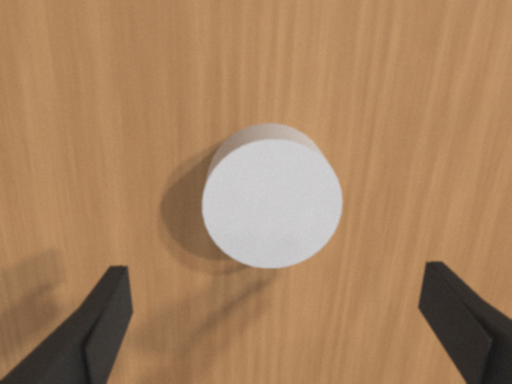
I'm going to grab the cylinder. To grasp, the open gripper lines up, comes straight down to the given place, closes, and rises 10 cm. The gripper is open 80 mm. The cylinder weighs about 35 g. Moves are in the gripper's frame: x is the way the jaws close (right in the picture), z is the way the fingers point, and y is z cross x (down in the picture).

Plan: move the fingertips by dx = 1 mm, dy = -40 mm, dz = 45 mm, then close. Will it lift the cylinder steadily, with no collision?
No.
